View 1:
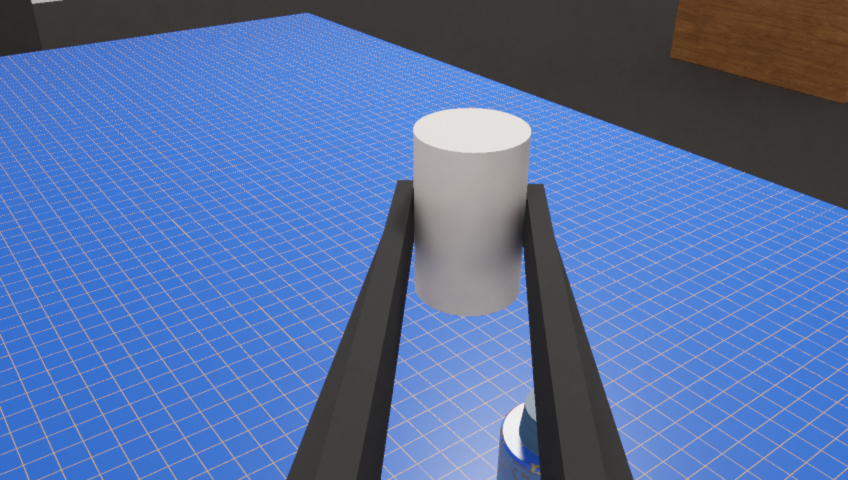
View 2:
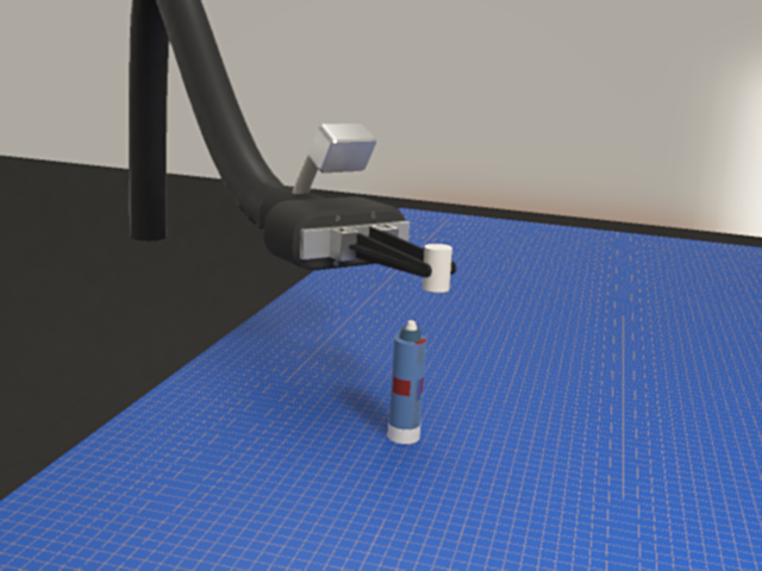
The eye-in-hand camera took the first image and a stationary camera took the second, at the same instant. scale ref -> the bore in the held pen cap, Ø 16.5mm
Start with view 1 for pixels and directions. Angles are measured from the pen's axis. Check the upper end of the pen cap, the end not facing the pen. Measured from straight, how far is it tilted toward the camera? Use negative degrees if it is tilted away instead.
2°
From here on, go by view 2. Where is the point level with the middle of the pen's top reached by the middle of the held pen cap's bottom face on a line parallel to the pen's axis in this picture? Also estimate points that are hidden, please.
(433, 318)
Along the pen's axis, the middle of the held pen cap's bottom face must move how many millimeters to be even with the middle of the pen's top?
22 mm
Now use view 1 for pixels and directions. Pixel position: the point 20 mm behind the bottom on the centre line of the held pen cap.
(470, 187)
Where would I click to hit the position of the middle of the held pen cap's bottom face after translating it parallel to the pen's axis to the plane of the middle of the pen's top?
(462, 381)
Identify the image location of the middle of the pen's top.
(563, 386)
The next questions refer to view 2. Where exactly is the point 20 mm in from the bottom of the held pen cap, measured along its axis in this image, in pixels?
(437, 261)
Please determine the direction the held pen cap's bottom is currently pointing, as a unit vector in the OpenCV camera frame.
[-0.05, 0.97, 0.24]
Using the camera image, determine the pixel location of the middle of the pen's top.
(411, 321)
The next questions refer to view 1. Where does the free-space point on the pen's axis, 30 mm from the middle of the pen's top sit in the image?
(580, 251)
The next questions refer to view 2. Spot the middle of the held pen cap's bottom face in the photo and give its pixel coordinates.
(435, 288)
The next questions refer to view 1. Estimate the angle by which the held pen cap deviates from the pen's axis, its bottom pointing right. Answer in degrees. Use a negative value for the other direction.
0
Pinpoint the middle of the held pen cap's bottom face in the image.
(466, 286)
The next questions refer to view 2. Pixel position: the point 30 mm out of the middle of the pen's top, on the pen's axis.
(414, 280)
